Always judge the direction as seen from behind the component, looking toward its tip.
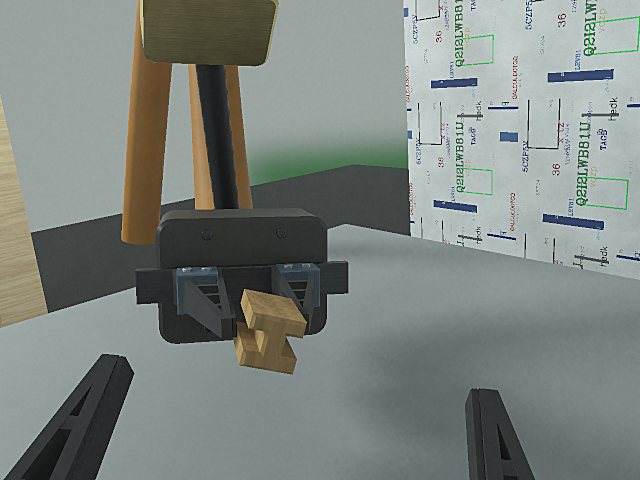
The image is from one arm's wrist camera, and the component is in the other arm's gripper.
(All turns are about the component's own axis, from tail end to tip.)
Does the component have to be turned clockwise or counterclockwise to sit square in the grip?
Clockwise
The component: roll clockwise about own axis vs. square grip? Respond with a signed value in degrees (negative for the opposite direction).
-15
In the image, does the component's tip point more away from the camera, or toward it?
Toward
